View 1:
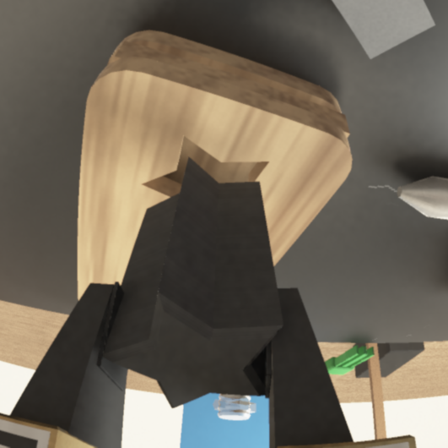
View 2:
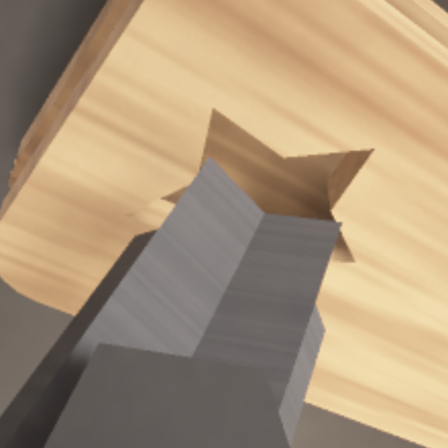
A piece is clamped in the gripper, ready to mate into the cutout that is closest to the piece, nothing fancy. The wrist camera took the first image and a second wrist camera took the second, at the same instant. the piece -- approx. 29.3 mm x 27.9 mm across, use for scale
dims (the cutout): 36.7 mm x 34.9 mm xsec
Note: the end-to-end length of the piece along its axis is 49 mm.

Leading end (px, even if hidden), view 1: (207, 209)
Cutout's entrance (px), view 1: (209, 188)
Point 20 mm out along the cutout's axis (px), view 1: (201, 249)
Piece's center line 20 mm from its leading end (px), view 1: (203, 256)
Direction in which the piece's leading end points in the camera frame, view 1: [-0.06, -0.46, 0.88]
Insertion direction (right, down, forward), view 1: [0.02, -0.74, 0.67]
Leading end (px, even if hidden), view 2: (244, 254)
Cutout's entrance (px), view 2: (258, 212)
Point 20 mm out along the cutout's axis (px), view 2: (265, 321)
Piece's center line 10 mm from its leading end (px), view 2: (221, 300)
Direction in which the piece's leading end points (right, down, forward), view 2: [0.27, -0.58, 0.77]
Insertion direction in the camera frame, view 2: [-0.05, -0.73, 0.68]
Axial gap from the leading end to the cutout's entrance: 9.5 mm
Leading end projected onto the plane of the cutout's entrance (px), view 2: (242, 206)
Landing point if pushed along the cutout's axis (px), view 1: (211, 181)

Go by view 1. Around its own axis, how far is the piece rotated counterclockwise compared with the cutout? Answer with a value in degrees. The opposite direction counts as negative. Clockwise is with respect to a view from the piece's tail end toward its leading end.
-1

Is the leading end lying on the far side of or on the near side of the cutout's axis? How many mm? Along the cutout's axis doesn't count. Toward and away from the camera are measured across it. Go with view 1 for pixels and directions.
Near side, 2.6 mm

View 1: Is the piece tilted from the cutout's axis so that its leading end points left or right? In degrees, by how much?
Left, 1°

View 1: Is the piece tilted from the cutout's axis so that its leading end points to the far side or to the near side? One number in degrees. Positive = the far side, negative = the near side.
21

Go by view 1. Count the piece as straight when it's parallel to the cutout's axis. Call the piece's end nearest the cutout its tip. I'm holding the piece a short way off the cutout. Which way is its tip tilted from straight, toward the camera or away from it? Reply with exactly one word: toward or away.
away

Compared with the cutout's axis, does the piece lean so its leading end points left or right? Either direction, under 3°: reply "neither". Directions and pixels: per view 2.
Right

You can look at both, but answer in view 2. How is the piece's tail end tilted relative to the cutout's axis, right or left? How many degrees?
Left, 18°
